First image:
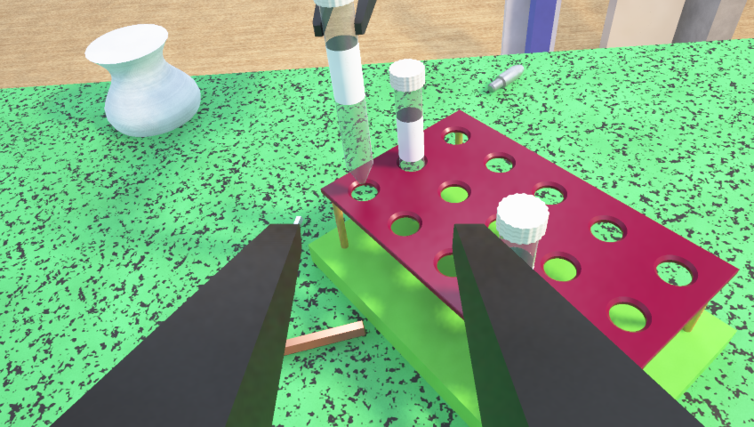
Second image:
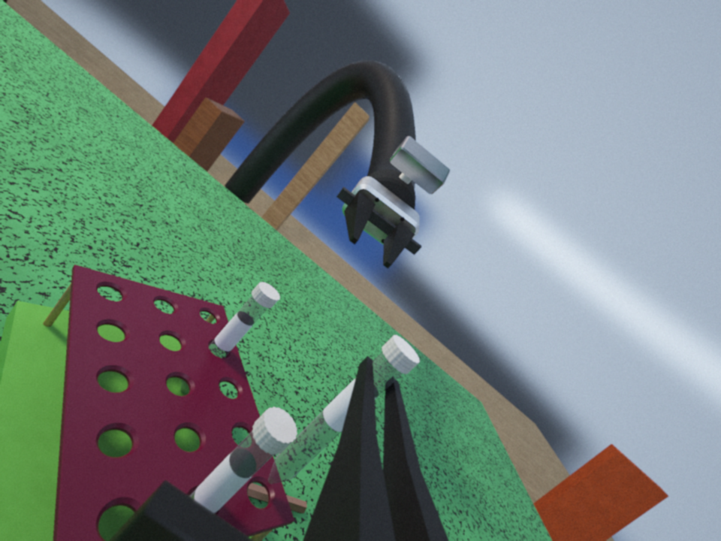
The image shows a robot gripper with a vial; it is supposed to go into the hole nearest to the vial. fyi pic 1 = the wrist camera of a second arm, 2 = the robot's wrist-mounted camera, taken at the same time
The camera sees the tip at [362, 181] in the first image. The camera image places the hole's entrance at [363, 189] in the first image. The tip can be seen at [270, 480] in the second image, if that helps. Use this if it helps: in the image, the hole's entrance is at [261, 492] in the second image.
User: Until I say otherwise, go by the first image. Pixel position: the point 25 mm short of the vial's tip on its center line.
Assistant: [356, 146]
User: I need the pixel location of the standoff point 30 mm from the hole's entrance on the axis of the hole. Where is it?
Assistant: [357, 148]
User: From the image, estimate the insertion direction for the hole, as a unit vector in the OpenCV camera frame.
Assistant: [0.09, 0.70, 0.71]
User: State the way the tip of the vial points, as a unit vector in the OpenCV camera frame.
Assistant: [0.09, 0.70, 0.71]
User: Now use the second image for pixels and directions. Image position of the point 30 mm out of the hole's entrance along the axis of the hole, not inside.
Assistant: [294, 460]
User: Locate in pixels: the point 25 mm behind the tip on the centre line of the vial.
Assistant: [298, 453]
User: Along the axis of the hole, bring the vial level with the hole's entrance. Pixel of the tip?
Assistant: [262, 489]
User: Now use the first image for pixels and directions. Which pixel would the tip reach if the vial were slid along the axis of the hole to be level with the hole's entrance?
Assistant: [363, 192]
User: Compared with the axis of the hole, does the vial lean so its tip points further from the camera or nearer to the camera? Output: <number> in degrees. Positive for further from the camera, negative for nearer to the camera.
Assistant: 0
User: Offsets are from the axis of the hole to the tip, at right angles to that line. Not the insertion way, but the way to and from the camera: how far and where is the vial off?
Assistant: 2.2 mm too close to the camera
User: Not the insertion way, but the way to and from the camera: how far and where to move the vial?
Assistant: 2.2 mm farther from the camera
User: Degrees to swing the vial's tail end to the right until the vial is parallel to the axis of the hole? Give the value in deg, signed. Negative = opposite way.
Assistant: 0
